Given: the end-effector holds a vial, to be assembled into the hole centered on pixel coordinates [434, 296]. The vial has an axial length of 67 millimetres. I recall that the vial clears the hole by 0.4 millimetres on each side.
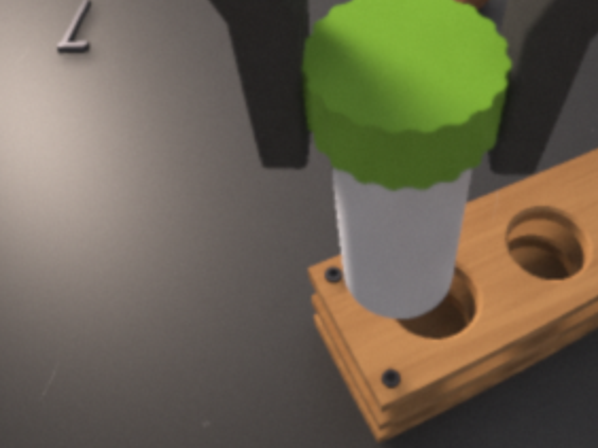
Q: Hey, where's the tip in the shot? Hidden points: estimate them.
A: (398, 271)
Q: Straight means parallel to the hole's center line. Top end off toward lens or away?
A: toward
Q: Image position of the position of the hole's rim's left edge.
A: (389, 289)
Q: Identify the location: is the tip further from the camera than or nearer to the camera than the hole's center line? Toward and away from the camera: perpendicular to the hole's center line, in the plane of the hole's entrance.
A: nearer
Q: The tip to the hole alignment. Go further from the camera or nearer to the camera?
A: further
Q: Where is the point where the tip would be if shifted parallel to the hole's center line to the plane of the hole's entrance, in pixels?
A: (392, 331)
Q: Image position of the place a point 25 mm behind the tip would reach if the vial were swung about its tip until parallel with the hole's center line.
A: (405, 206)
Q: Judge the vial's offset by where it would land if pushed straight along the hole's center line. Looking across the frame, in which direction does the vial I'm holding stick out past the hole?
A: To the left.
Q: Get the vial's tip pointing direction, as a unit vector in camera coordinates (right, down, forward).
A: [-0.04, 0.57, 0.82]
